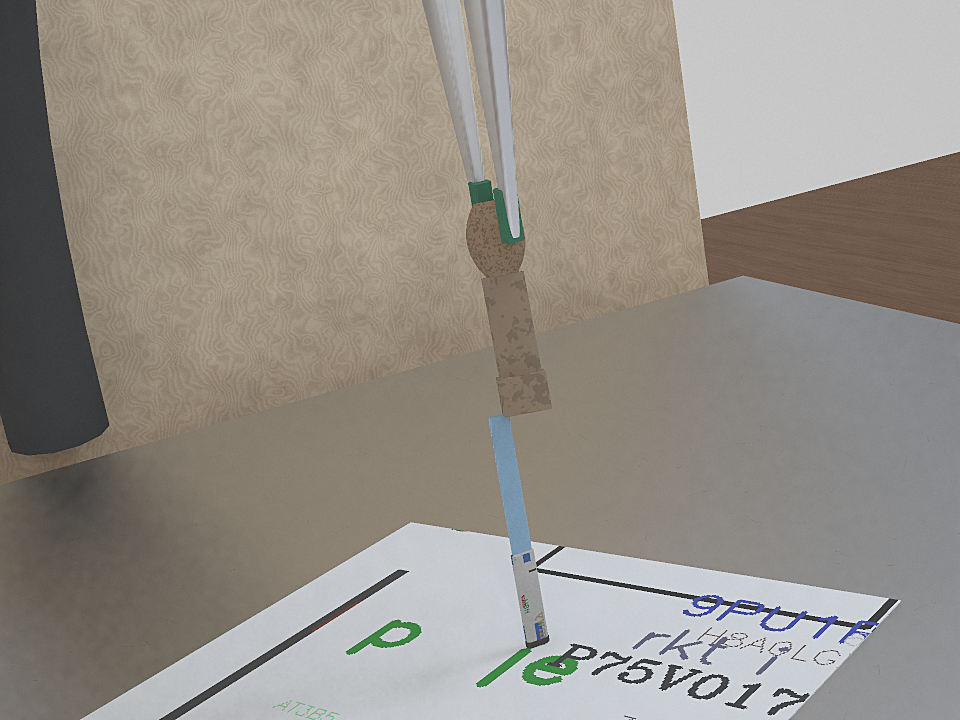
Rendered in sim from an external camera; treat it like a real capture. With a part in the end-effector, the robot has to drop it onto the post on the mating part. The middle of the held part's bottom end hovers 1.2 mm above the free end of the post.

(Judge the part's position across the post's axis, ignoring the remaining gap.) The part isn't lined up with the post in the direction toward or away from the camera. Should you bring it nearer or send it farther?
Farther
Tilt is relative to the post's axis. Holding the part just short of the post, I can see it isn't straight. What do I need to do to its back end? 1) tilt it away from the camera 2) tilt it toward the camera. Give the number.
2
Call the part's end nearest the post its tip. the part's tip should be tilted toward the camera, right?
no
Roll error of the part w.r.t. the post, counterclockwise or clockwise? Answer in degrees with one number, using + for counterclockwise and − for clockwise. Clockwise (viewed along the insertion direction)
-19.5
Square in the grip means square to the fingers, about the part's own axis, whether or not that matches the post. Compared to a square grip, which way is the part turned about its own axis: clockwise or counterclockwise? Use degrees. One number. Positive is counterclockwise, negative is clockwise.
-19.8
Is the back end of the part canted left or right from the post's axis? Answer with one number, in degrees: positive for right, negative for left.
-0.7
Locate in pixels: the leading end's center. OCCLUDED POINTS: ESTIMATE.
(527, 411)
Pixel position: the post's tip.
(498, 415)
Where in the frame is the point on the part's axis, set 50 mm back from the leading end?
(503, 282)
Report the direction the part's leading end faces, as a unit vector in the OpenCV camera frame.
[0.18, 0.98, 0.09]
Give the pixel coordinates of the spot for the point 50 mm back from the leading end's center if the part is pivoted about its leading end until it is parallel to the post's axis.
(506, 284)
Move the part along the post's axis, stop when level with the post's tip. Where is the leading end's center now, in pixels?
(527, 414)
